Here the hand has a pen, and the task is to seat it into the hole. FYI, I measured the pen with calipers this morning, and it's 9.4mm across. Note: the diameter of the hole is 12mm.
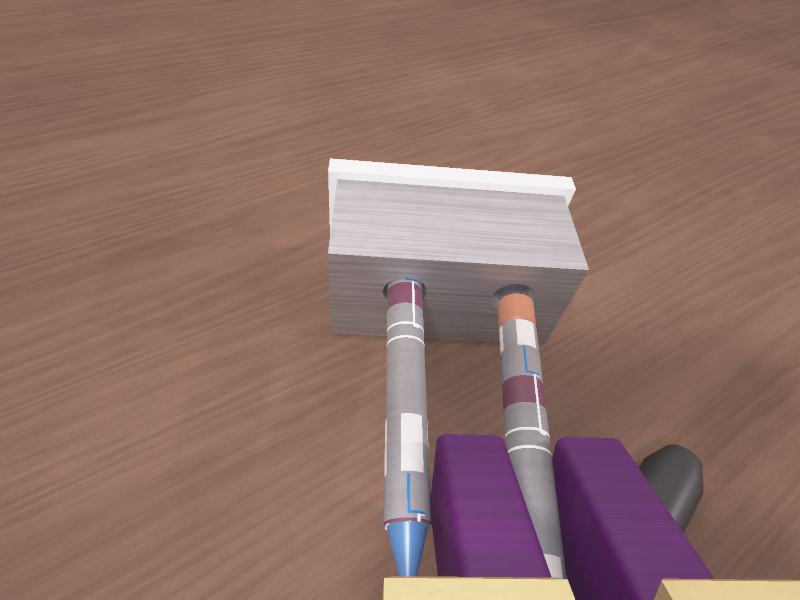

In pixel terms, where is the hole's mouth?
(512, 298)
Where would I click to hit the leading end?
(515, 302)
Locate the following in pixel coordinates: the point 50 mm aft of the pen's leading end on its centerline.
(531, 484)
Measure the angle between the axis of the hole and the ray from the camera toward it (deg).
52°
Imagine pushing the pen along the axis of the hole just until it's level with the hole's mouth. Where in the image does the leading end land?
(513, 295)
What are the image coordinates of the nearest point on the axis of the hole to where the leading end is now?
(514, 304)
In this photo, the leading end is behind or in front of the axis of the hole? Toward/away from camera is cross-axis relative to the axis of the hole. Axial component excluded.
in front
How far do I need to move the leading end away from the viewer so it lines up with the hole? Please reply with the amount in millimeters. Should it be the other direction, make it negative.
0.9
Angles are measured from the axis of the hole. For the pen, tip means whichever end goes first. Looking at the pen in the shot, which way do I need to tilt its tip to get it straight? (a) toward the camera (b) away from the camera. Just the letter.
a
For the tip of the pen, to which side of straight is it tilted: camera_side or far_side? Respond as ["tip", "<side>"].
["tip", "far_side"]
